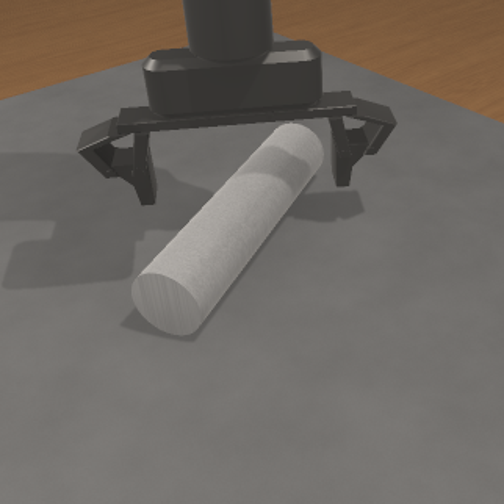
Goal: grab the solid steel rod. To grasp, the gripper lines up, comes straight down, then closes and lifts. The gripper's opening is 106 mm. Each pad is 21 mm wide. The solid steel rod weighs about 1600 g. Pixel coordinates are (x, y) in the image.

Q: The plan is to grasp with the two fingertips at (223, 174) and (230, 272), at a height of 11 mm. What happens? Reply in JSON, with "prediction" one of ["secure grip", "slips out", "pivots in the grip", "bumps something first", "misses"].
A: {"prediction": "bumps something first"}
